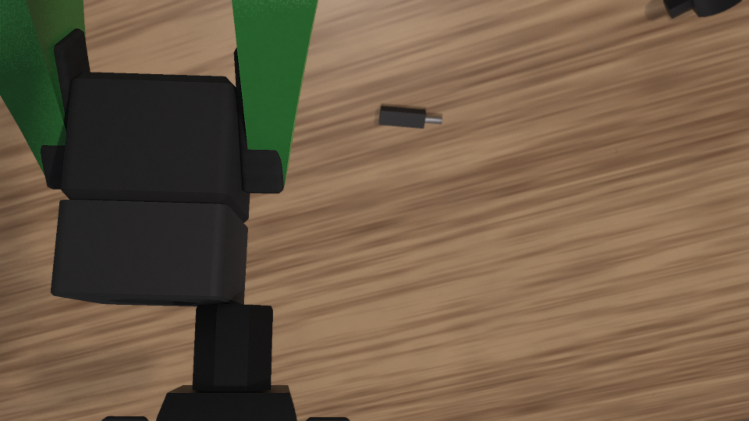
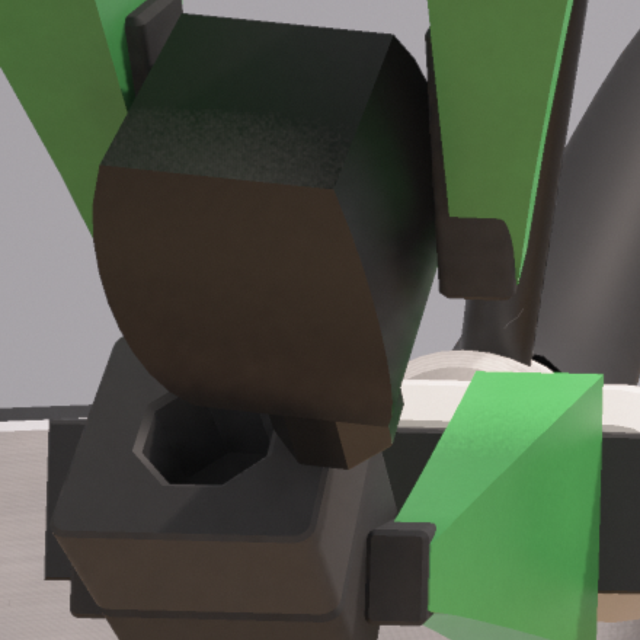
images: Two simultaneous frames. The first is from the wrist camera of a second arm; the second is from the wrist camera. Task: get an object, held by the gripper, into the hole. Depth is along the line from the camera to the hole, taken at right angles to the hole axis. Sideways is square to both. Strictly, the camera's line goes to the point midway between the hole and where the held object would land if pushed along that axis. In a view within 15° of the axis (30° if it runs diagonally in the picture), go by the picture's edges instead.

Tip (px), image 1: (235, 305)
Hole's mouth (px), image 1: (155, 302)
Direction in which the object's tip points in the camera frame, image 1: [0.01, -0.98, 0.17]
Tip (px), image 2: (340, 421)
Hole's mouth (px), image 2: (208, 429)
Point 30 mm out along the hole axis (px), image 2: (98, 164)
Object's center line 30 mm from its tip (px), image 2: (270, 158)
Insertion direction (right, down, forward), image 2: [-0.02, 0.63, 0.77]
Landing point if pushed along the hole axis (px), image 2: (341, 422)
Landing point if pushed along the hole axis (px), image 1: (235, 303)
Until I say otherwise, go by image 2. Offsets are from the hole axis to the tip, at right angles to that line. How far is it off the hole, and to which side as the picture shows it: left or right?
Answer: 10 mm to the right
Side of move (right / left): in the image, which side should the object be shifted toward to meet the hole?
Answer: Left
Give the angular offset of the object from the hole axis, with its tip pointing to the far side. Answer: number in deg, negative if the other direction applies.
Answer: 1
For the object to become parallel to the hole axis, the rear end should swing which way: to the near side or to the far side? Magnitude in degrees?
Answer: Far side, 1 deg
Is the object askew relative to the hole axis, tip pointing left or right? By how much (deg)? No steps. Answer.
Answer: Left, 1 deg
